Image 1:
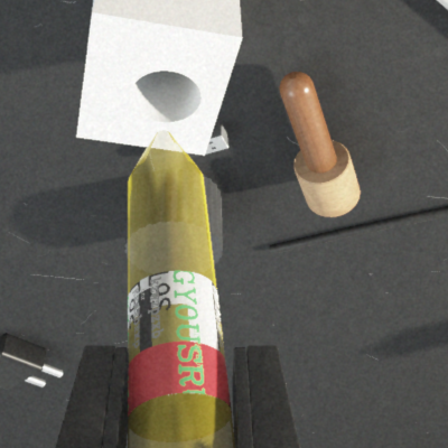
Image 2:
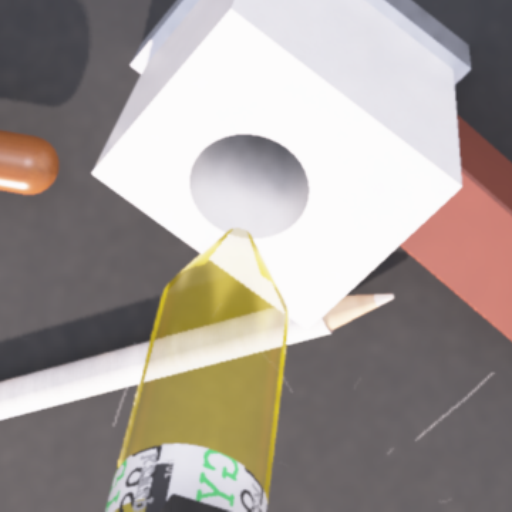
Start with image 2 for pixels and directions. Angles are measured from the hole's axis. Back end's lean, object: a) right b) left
a

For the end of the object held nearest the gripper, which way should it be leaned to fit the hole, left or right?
left

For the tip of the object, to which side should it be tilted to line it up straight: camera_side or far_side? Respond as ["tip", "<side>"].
["tip", "far_side"]

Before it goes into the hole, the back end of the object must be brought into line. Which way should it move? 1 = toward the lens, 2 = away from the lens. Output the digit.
1
